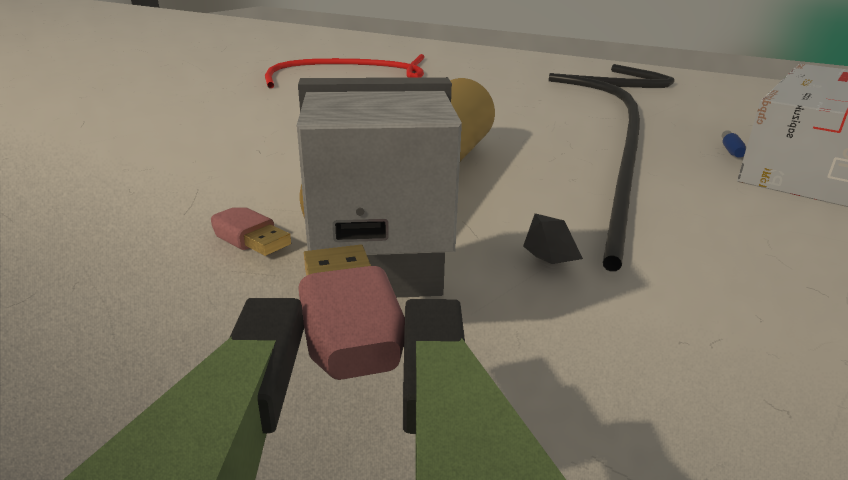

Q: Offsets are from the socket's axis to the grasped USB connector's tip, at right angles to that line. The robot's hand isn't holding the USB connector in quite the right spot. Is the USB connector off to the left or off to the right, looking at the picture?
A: It's off to the left.
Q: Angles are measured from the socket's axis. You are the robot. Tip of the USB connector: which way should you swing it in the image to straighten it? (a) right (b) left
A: a
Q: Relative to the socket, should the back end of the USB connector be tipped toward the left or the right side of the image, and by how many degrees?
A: Toward the left side, 9.9 degrees
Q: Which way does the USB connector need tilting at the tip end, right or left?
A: Right
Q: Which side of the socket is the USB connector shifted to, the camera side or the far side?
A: The camera side, 5.7 mm.
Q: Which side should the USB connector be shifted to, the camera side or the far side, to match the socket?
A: The far side, 5.7 mm.
